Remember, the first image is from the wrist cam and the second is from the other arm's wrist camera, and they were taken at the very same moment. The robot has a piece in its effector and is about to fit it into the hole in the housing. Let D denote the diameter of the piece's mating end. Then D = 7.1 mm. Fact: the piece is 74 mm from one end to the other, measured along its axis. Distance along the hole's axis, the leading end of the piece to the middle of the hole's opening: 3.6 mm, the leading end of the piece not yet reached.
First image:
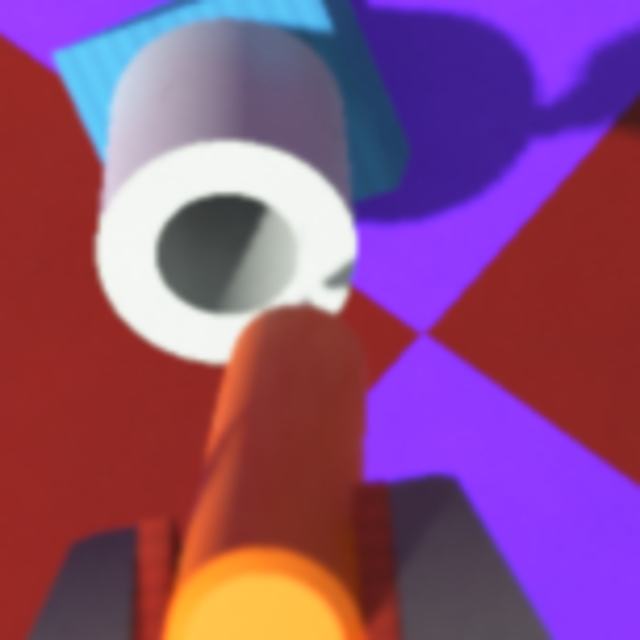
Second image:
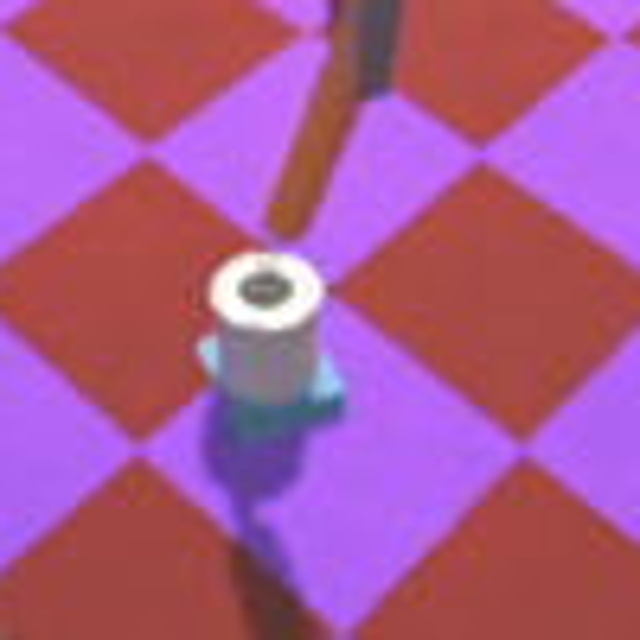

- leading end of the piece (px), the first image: (306, 303)
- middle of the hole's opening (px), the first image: (227, 254)
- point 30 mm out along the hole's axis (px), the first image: (226, 474)
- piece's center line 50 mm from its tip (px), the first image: (282, 500)
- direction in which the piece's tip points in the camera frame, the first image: [0.09, -0.09, 0.99]
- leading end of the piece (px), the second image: (252, 299)
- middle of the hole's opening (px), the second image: (266, 289)
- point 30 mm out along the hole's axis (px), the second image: (261, 180)
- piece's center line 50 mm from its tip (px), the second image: (333, 107)
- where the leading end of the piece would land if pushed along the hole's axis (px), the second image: (253, 312)
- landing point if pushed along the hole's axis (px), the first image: (304, 280)

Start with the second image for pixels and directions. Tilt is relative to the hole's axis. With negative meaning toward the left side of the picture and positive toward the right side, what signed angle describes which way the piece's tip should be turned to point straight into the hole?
+19°

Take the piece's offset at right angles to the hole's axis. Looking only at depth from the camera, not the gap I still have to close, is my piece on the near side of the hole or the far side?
It's on the near side.

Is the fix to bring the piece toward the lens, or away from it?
Away from the lens, 7 mm.

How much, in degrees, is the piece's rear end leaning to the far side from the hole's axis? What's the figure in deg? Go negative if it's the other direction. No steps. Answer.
2

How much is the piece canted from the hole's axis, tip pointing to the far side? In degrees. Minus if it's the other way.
-2

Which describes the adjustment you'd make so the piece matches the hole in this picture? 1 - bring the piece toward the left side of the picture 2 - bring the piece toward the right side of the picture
2

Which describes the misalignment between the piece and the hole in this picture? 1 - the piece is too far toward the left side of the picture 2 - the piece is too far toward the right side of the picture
1

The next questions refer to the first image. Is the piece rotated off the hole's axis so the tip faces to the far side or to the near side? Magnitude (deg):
far side, 19 degrees
